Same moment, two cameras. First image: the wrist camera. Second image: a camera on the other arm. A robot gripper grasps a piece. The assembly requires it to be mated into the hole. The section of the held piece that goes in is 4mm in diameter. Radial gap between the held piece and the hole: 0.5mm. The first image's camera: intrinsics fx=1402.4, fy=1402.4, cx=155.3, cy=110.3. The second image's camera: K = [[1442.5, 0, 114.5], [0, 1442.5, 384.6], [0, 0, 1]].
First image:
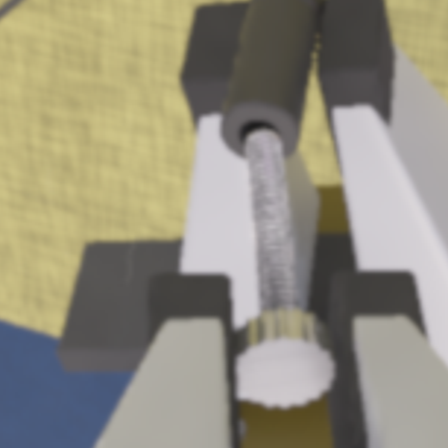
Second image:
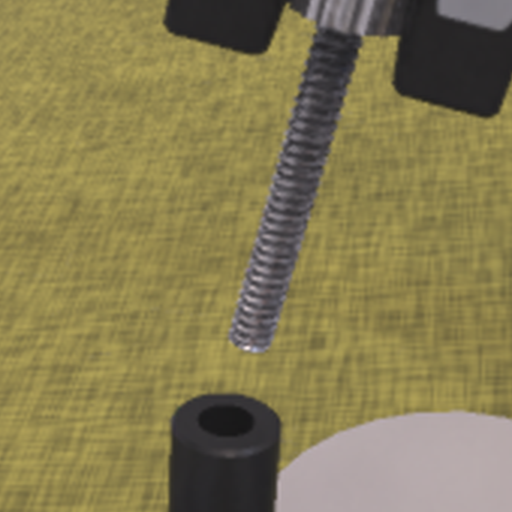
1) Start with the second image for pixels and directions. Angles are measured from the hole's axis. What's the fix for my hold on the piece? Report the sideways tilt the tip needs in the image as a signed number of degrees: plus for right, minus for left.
11°

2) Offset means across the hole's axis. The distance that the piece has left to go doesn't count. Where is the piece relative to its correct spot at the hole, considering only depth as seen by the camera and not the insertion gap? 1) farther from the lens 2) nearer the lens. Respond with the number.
1

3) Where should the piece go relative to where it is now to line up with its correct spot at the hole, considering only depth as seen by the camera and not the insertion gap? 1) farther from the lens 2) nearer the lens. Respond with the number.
2

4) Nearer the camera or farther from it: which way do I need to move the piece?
Nearer the camera.

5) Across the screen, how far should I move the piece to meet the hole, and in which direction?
1.6 mm to the left
